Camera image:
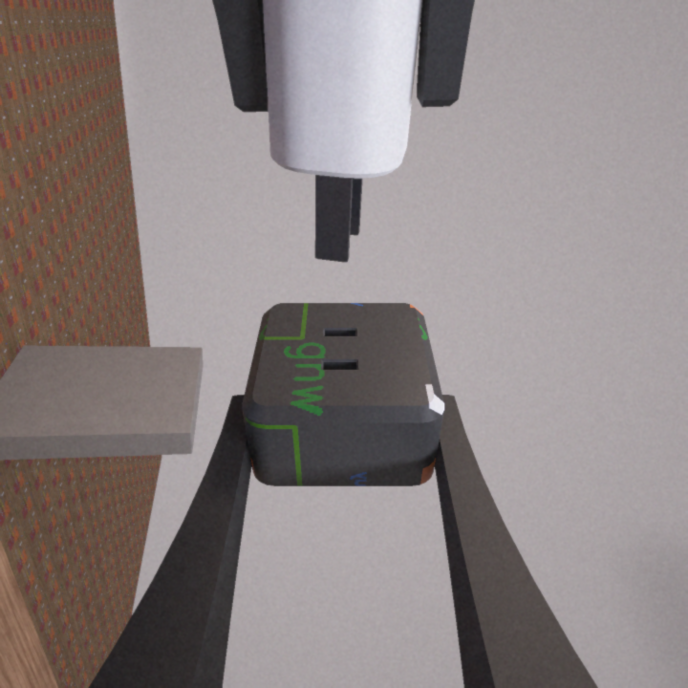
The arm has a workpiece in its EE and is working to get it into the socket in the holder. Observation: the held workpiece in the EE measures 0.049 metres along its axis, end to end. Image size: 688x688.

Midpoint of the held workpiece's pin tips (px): [338, 246]
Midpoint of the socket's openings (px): [340, 347]
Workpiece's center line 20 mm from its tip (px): [341, 142]
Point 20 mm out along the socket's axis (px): [339, 273]
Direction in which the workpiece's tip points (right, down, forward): [-0.04, 0.80, 0.59]
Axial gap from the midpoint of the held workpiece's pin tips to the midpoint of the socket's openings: 27 mm
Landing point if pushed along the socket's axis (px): [339, 352]
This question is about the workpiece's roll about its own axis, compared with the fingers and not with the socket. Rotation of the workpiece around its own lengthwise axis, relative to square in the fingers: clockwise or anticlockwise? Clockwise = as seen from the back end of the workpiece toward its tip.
Clockwise
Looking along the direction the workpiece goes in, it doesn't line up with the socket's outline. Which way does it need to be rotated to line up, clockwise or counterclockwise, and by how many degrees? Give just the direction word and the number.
counterclockwise 11
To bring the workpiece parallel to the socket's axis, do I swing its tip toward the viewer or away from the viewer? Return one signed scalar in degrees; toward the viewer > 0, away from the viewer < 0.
-1
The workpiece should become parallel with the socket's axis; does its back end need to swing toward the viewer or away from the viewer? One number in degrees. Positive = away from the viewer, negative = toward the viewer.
-1
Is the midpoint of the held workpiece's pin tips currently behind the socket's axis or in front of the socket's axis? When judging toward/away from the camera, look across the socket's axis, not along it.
In front
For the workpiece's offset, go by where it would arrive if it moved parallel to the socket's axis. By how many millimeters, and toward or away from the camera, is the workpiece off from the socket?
2 mm toward the camera.
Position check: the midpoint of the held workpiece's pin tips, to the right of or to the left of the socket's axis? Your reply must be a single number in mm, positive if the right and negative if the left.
0
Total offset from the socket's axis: 2 mm
